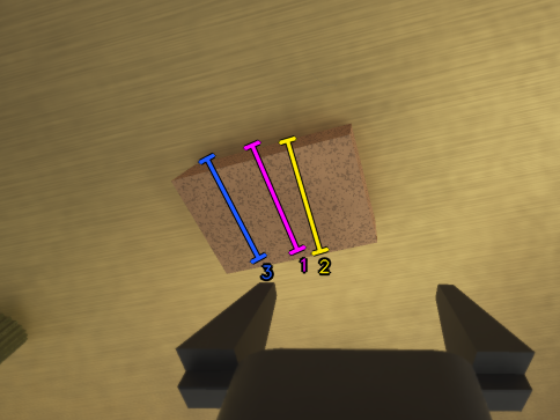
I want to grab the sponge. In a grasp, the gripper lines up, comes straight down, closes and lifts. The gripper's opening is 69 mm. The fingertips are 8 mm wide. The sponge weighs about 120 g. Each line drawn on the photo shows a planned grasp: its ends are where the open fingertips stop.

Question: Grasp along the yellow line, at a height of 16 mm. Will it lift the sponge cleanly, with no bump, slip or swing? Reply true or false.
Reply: true
